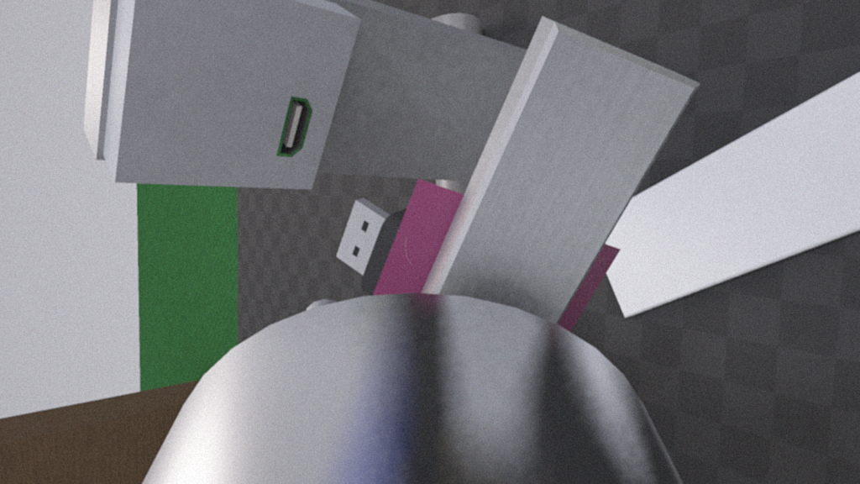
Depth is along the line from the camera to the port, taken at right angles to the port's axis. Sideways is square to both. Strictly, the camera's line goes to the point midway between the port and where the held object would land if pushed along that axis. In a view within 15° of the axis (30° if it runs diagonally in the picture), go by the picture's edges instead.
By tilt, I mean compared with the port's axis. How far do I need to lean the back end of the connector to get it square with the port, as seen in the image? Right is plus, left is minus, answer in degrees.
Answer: -13°
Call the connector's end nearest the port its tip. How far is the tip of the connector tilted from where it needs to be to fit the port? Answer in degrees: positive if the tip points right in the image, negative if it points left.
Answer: -13°
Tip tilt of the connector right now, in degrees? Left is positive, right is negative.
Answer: +13°
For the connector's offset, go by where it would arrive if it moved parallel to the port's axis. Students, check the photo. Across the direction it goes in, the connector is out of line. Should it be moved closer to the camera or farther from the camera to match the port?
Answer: Closer
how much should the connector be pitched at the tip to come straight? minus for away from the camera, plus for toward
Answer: -17°
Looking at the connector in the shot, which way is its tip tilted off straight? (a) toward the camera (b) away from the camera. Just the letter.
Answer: a
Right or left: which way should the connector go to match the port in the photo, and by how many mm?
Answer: Right, 6 mm
